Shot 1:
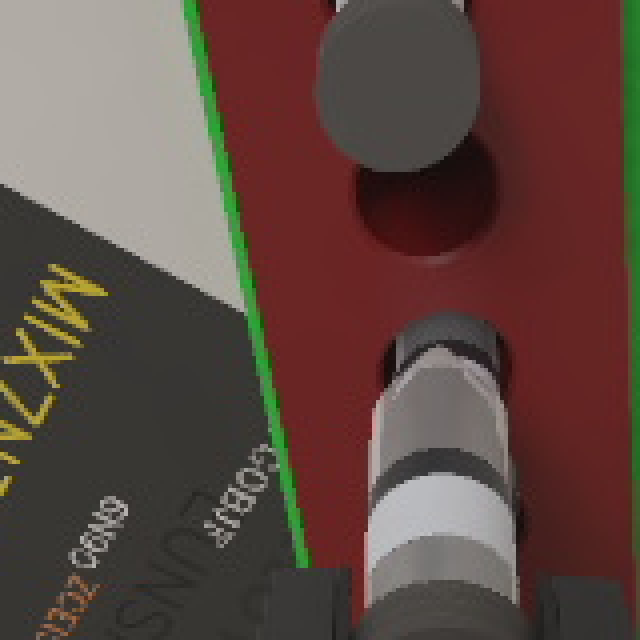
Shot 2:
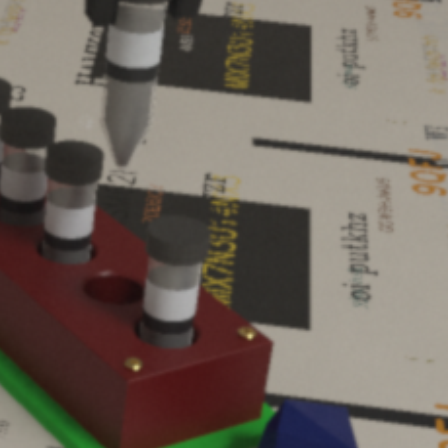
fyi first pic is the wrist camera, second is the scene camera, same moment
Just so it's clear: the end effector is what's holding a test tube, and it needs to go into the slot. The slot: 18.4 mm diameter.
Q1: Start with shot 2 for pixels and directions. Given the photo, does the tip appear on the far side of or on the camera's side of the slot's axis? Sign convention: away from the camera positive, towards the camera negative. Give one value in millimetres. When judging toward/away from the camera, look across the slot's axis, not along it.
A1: 0

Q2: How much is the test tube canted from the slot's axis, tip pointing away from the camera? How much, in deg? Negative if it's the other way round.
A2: -0.1

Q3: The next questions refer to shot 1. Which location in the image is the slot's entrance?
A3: (425, 194)

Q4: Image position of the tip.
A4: (438, 360)

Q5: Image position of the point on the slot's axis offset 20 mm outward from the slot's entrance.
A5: (425, 270)

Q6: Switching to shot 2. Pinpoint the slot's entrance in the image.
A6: (114, 287)

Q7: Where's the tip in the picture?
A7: (121, 166)

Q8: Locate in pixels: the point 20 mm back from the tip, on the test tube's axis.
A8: (128, 100)

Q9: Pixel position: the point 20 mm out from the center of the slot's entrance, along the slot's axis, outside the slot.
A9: (121, 227)

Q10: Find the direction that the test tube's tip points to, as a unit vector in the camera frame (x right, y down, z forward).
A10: [-0.05, 0.83, 0.55]

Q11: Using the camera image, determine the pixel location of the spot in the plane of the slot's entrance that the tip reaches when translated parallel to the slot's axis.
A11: (108, 286)

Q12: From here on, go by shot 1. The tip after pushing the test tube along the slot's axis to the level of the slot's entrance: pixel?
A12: (436, 201)

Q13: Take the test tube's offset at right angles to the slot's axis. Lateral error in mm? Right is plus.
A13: 1 mm
